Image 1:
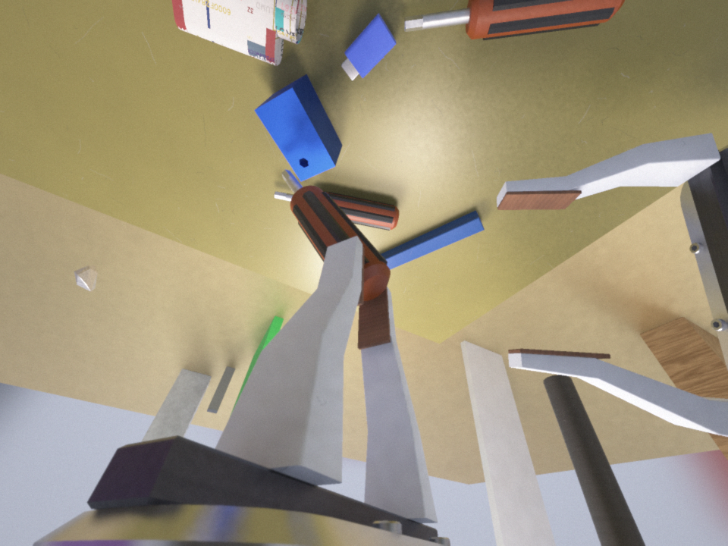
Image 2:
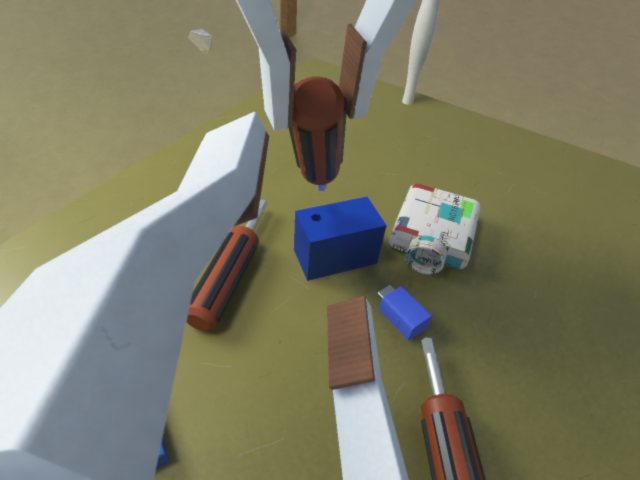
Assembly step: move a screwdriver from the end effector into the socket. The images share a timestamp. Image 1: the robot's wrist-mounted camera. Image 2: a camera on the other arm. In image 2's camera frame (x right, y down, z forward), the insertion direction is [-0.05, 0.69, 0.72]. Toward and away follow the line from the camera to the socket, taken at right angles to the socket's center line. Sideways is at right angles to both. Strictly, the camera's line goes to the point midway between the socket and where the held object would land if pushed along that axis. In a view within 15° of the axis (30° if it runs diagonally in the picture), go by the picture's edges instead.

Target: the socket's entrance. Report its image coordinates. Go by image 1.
x=303, y=162
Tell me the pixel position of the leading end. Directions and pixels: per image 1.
x=286, y=173
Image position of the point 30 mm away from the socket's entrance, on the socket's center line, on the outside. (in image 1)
x=292, y=183
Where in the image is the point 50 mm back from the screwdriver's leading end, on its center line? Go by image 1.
x=316, y=214
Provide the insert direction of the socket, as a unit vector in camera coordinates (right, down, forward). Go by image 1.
[0.08, -0.71, 0.70]
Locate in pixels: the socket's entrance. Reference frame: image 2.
x=316, y=217
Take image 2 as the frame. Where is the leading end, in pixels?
x=321, y=186
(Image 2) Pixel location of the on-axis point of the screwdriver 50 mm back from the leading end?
x=319, y=157
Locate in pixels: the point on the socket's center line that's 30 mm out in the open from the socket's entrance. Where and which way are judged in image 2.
x=319, y=180
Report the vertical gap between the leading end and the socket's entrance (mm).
19.8 mm
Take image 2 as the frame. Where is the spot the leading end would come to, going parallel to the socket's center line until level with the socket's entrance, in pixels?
x=319, y=210
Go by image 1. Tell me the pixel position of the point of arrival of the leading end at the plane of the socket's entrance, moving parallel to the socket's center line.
x=293, y=160
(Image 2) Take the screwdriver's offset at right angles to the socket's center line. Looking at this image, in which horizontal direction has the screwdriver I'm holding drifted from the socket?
To the right.
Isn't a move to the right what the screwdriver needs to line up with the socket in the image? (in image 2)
No
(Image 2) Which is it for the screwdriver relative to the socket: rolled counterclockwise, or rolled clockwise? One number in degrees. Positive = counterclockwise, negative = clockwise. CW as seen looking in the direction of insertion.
+8
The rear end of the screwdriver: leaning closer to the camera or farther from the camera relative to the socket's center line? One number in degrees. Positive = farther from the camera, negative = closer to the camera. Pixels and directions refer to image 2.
-34
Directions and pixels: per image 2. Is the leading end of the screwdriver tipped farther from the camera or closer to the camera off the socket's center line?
Farther
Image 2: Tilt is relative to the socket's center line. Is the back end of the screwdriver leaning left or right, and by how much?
Left, 3°
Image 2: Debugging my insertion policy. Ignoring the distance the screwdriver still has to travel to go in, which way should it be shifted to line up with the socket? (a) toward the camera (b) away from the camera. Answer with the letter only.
a
